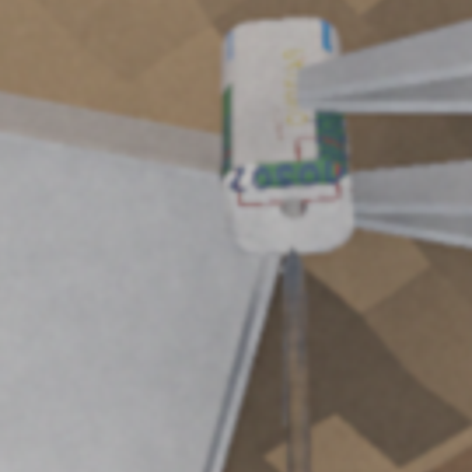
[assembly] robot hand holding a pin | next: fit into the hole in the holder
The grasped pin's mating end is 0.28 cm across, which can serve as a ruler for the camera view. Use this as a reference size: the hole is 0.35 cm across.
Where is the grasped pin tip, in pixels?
x=292, y=247
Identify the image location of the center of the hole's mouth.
x=293, y=208
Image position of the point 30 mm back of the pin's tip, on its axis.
x=297, y=408
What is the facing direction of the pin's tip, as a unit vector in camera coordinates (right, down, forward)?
[0.00, -0.69, 0.72]
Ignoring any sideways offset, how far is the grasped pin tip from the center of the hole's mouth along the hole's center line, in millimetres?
1.2 mm
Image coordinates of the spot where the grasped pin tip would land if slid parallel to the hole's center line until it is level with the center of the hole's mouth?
x=292, y=241
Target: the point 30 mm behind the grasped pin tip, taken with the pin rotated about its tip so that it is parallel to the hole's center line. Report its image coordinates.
x=298, y=415
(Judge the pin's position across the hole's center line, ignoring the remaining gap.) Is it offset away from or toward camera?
Away
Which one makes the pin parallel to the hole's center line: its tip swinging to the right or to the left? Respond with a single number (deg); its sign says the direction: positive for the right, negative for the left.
0
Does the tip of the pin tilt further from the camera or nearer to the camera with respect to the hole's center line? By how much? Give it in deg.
further, 2°
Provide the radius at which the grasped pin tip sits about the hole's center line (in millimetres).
5.6 mm
